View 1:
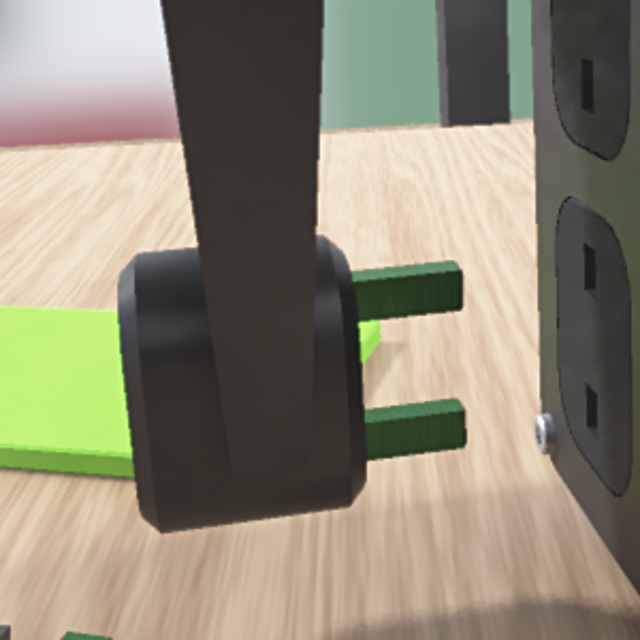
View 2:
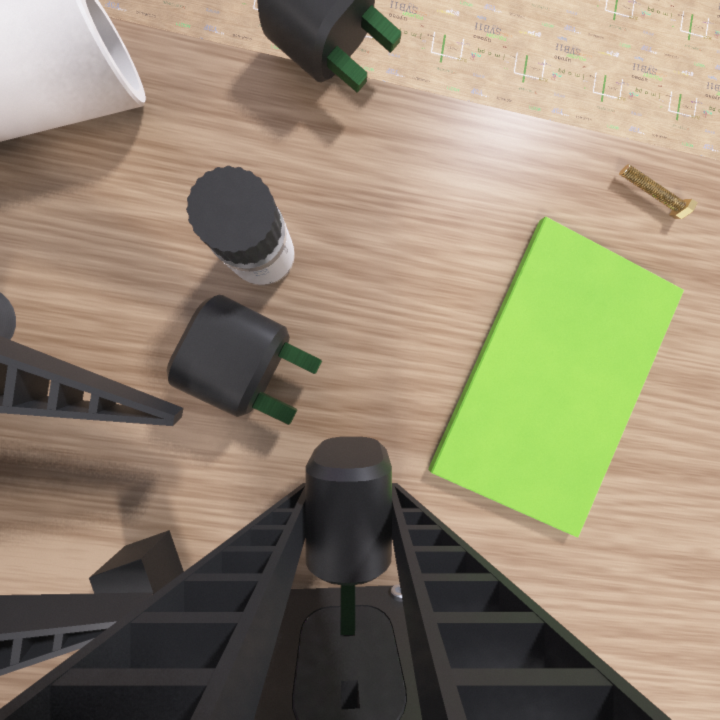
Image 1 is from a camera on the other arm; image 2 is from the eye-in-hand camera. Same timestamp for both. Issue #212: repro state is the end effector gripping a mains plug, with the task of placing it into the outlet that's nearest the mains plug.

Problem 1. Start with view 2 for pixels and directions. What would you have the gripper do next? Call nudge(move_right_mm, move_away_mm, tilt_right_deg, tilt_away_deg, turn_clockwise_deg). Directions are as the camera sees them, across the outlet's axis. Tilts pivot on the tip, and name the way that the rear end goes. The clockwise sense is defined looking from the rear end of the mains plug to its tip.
nudge(0.0, 0.2, 1, 0, -5)
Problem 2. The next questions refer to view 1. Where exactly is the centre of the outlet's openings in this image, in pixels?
[590, 341]
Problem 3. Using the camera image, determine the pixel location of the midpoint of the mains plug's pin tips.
[462, 355]
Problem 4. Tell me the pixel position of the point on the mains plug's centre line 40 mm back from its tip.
[184, 388]
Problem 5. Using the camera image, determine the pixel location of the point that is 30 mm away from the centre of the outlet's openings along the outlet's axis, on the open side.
[391, 363]
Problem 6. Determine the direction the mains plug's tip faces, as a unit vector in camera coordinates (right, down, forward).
[0.98, -0.09, 0.16]
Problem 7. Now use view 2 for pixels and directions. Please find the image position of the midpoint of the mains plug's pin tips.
[349, 596]
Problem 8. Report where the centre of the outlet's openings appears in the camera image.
[348, 656]
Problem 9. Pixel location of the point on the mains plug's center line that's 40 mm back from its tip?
[349, 472]
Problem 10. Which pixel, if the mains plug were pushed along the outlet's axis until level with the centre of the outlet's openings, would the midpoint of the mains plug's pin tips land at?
[348, 657]
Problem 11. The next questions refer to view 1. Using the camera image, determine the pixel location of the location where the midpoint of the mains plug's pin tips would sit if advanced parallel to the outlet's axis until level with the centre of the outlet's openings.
[590, 341]
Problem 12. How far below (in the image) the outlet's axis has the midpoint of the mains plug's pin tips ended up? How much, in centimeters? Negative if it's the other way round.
0.0
